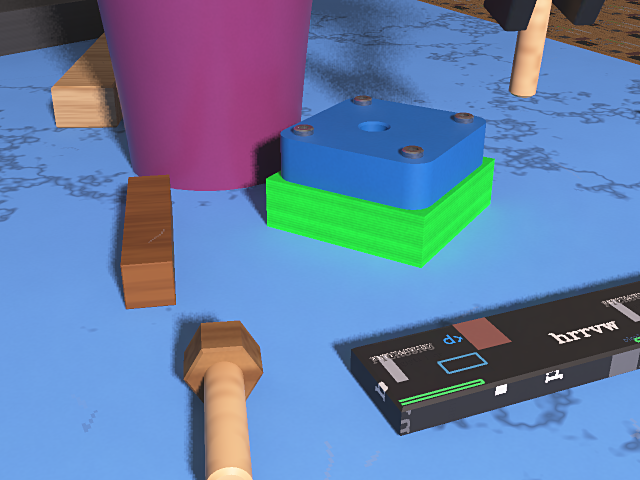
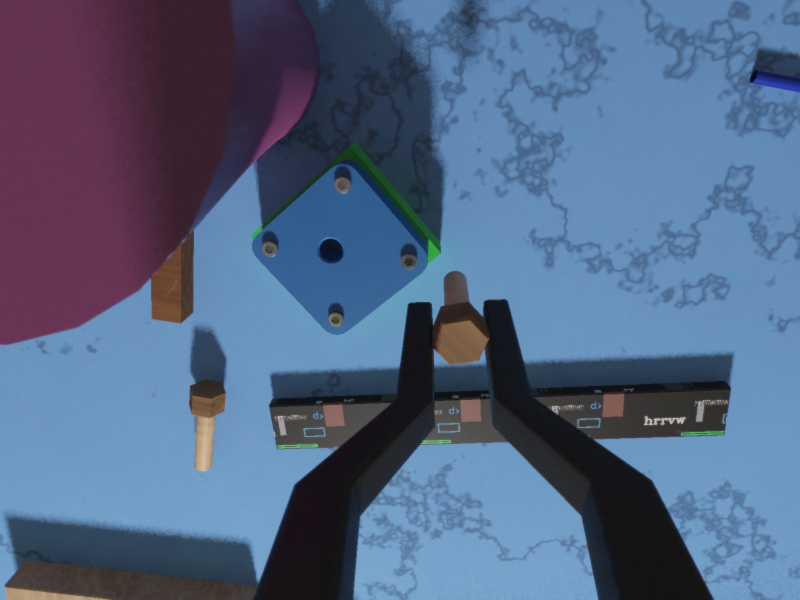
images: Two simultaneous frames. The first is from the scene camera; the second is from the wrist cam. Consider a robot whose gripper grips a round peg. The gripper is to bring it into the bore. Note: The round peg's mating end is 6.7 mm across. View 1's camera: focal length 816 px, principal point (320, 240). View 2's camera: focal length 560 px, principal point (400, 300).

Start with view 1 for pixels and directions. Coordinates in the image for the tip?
(521, 94)

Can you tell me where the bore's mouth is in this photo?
(374, 126)

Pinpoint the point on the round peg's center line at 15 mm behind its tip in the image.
(531, 34)

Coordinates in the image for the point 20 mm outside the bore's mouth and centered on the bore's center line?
(376, 45)

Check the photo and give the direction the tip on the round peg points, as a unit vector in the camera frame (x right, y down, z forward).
[-0.03, 0.86, 0.51]

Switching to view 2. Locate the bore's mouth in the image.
(330, 250)

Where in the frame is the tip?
(455, 280)

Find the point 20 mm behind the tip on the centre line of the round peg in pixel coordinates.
(457, 312)

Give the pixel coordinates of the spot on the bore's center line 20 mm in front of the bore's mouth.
(317, 270)

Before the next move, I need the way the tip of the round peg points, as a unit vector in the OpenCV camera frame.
[0.05, -0.43, 0.90]

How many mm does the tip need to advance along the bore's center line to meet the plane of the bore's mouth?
6.7 mm

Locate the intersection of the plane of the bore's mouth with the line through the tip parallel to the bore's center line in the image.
(454, 273)

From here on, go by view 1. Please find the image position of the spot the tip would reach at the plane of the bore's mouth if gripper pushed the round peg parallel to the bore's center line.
(518, 120)

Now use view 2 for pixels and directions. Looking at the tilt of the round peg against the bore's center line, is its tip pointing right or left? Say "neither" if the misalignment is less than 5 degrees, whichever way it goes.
neither

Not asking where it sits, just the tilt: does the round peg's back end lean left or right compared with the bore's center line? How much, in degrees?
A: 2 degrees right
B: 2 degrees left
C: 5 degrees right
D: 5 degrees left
A

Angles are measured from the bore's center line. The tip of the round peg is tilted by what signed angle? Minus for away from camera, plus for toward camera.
+5°

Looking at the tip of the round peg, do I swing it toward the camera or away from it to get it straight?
Away

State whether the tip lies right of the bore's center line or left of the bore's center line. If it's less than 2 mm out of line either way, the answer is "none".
Right

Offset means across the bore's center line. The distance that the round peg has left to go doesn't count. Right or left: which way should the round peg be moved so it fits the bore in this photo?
left
